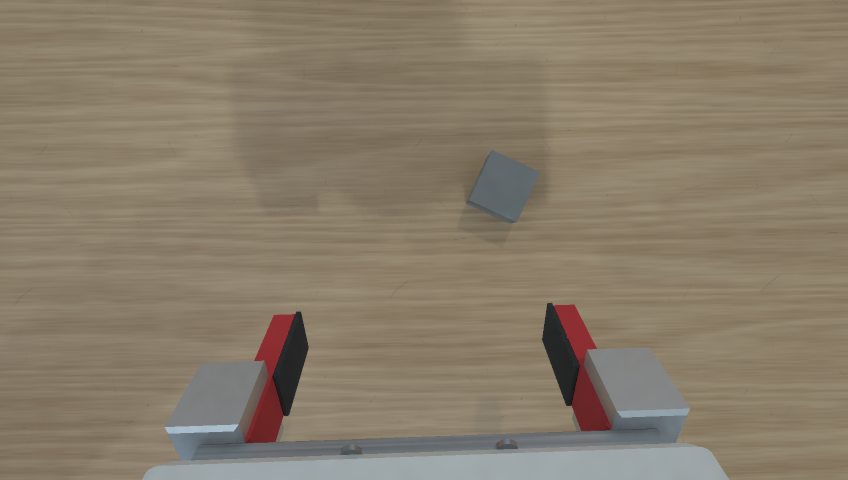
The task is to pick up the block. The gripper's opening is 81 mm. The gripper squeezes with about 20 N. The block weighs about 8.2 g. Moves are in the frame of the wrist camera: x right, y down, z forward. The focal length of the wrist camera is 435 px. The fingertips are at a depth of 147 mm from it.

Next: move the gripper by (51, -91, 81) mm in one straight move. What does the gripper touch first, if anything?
The table
